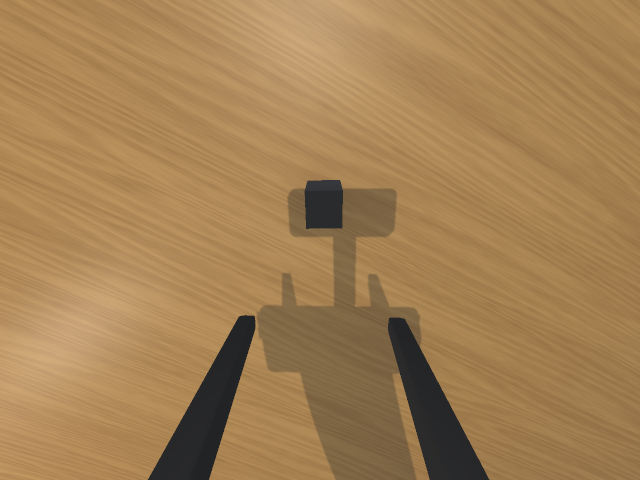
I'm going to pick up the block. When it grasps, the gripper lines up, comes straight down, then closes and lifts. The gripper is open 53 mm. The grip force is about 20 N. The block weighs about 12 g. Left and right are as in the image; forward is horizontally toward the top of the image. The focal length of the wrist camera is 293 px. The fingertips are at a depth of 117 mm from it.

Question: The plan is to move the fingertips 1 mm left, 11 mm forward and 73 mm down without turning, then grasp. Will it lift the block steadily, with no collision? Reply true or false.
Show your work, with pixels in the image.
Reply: Open fingertips: (277, 230) and (364, 231)
Their height above the table: 15 mm
Way in: clear.
Between the pads: nothing. They close 3 mm to the side of it.
Answer: false

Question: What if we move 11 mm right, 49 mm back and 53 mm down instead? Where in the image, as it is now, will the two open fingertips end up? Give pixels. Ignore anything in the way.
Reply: (297, 331) and (381, 332)

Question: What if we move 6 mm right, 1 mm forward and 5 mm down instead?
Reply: (272, 312) and (401, 314)

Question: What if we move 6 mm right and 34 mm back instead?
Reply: (275, 384) and (394, 387)

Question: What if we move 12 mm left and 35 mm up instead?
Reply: (185, 397) and (369, 401)

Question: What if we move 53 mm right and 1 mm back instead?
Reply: (387, 324) and (520, 326)

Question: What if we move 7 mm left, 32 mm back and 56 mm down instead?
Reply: (267, 305) and (353, 306)

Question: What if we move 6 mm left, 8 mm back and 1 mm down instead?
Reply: (242, 336) and (370, 338)

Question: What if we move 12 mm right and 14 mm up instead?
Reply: (280, 346) and (429, 348)
